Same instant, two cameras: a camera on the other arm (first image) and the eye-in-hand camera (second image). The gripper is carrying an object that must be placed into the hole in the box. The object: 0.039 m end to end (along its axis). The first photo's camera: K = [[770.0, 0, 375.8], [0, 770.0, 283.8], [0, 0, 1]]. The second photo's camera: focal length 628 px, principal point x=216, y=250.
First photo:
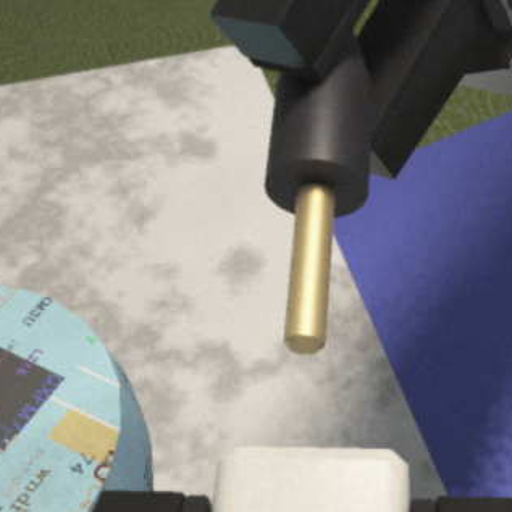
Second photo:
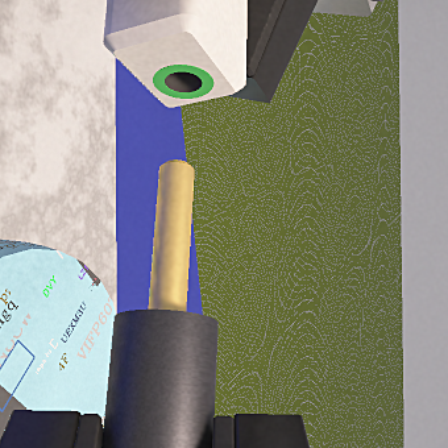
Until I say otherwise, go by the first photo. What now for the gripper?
It's lined up and straight, so slide it straight in.
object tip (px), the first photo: x=303, y=349
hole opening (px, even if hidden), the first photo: x=295, y=463
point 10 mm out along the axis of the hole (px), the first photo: x=302, y=356
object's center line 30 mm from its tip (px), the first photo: x=323, y=102
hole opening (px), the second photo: x=183, y=82
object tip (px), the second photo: x=177, y=165
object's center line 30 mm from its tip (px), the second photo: x=158, y=440
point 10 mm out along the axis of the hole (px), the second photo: x=179, y=158
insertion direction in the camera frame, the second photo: [0.03, -0.95, 0.30]
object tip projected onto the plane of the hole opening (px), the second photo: x=181, y=82
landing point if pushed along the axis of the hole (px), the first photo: x=296, y=463
